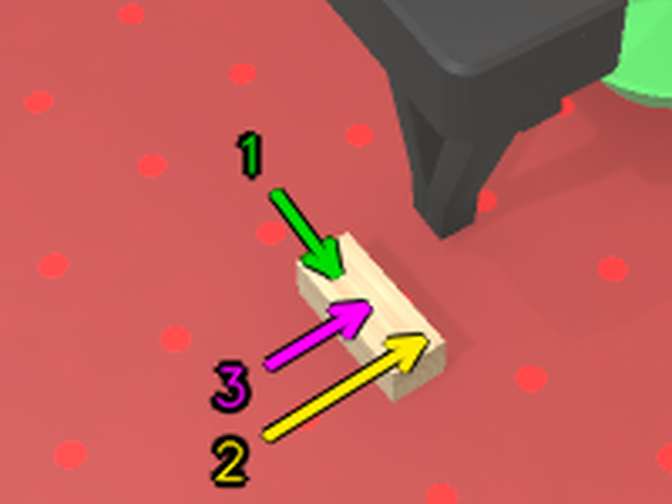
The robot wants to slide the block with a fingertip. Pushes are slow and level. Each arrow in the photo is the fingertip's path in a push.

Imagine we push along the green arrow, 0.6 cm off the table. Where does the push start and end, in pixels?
From (276, 194) to (334, 272)

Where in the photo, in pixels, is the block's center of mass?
(369, 316)

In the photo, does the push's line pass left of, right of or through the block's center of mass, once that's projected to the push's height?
Through it

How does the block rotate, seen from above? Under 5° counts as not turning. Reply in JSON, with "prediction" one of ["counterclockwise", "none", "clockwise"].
{"prediction": "none"}
